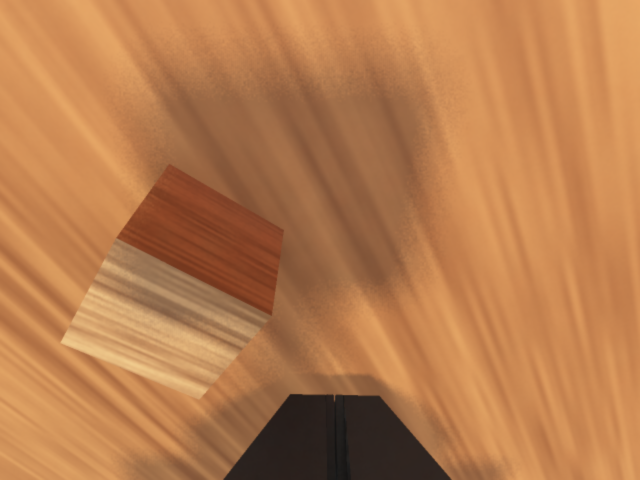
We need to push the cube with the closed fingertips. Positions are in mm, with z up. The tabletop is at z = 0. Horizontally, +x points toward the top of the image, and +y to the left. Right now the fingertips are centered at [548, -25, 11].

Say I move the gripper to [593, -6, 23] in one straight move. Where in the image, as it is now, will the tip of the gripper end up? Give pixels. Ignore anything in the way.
[196, 267]

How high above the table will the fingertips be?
23 mm

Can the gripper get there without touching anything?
No.
